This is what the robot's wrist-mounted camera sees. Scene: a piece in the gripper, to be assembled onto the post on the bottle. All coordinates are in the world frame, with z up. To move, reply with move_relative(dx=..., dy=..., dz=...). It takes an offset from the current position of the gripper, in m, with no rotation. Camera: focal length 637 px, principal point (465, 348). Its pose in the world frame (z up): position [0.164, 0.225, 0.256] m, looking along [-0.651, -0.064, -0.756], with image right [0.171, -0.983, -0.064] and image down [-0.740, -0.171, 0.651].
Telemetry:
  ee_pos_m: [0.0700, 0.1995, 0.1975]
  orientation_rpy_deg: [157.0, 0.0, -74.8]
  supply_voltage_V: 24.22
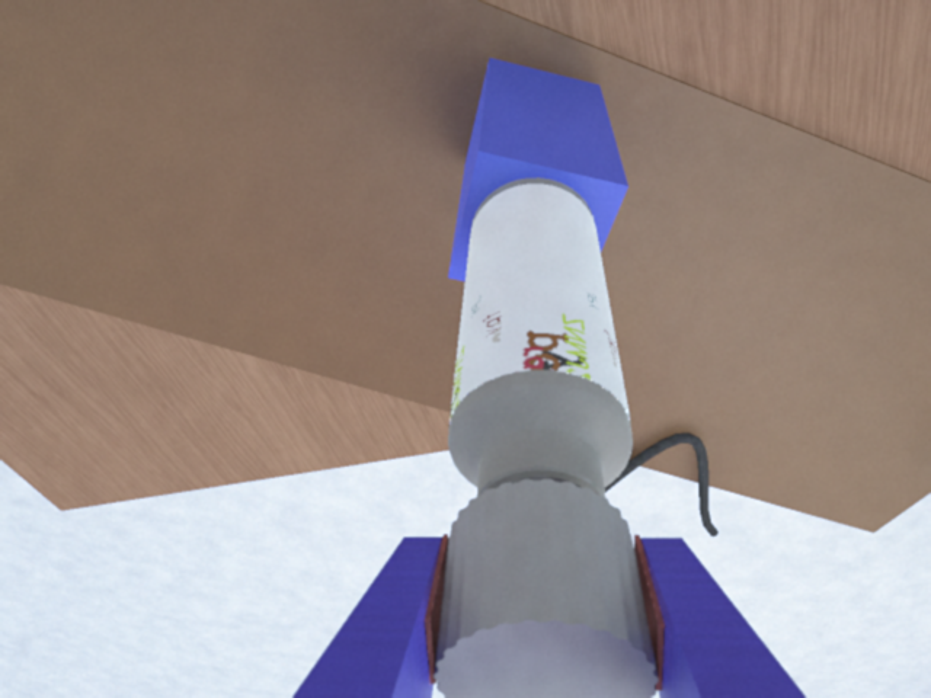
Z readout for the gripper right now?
0.1975 m
